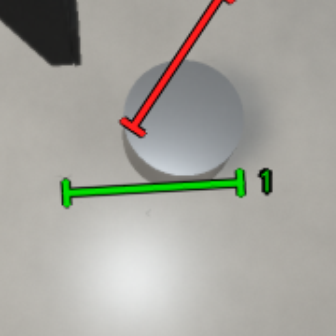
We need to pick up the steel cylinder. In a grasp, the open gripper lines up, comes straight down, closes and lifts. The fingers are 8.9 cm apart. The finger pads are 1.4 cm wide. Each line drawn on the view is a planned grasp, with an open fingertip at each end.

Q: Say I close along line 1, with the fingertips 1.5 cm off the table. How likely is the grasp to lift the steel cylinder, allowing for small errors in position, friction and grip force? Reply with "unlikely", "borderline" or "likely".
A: unlikely
